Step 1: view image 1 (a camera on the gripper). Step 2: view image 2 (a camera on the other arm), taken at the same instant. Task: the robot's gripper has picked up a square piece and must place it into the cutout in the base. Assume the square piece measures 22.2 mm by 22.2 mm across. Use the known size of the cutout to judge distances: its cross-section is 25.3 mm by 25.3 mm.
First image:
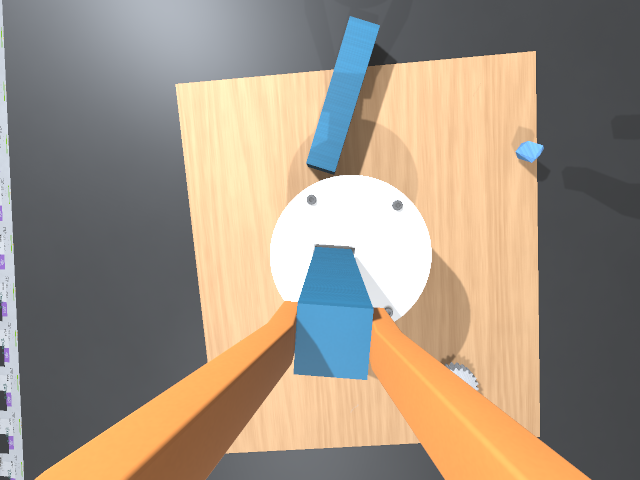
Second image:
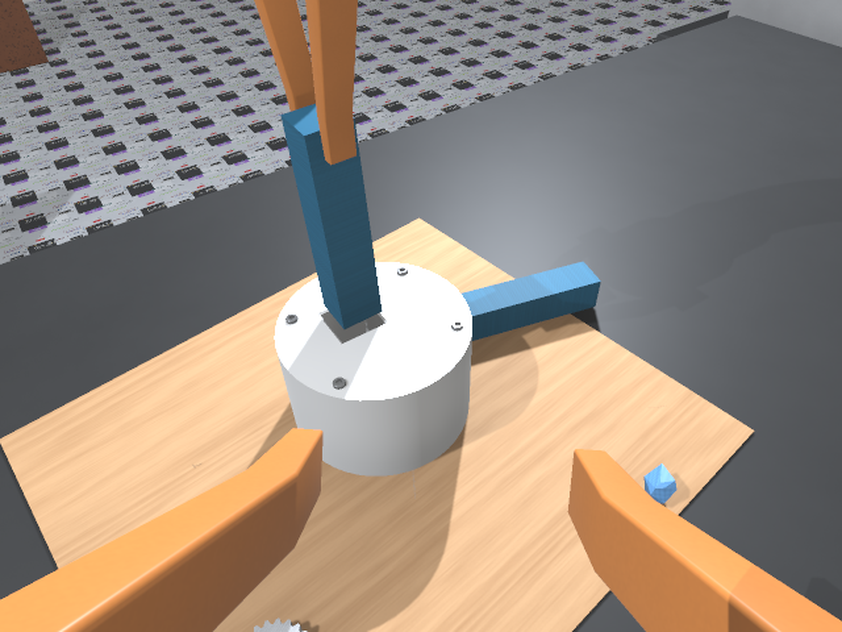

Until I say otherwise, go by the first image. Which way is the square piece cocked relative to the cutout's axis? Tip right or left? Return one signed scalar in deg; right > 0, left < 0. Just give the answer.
+1
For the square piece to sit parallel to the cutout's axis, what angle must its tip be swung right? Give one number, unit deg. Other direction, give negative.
-1
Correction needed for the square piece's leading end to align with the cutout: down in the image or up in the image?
down
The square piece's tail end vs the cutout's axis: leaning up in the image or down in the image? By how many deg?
2° down
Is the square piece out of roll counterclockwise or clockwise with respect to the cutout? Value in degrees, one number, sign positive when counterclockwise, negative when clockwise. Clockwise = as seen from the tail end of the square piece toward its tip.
0
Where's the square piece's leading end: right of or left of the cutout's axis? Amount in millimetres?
1 mm left
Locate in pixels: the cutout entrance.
[333, 266]
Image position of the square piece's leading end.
[332, 265]
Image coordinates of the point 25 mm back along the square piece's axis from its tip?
[332, 275]
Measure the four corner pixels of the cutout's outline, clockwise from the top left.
[315, 245], [355, 248], [352, 287], [312, 284]
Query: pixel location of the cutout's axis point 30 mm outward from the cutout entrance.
[334, 276]
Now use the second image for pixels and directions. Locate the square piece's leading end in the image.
[353, 308]
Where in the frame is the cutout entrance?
[352, 317]
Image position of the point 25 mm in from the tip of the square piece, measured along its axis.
[346, 271]
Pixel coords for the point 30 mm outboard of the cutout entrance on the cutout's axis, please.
[346, 273]
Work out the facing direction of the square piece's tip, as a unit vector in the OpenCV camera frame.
[0.06, 0.72, 0.70]
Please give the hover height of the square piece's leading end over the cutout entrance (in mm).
5
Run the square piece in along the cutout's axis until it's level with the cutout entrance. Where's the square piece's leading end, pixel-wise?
[353, 315]
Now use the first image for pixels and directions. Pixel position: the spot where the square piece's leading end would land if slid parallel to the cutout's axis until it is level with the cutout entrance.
[332, 264]
